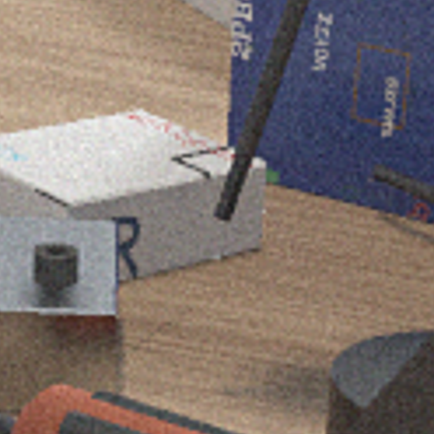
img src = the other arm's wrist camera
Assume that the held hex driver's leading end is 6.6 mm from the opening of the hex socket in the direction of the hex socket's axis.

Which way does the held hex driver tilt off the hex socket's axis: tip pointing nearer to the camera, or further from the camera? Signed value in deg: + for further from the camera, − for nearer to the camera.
-2
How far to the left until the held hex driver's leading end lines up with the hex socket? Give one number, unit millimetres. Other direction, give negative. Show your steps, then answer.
Tip at (221, 218), hex socket at (55, 250)
Gap along the axis ≈ 6.6 mm
Pushed straight in, it lands at (219, 256)
Its miss has a component of 164.2 px to the right
Scale that way ≈ 5.94 px/mm
Offset = 164.2 / 5.94 = 27.6 mm
Final answer: 27.6
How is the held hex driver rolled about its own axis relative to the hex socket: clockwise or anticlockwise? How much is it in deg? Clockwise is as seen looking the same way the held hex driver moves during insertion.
Can't tell exactly from this view: somewhere between 67 deg clockwise and 14 deg anticlockwise. A closer look or another angle would help.
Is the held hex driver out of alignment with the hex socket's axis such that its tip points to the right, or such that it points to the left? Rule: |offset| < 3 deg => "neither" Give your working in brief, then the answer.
Tip at (221, 218)
30 mm back along its center line: (283, 42)
If it were straight, that would be at (232, 33)
The difference has a component of 52.2 px to the right
At about 6.25 px/mm, that's 52.2 / 6.25 = 8.4 mm
Its rear end leans asin(8.4 / 30) = 16° that way, so its tip points to the left
Final answer: left
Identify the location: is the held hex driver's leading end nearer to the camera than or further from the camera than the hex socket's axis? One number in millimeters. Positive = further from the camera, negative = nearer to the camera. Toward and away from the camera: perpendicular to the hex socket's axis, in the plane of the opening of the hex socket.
1.2
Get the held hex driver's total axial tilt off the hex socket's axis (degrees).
16 deg
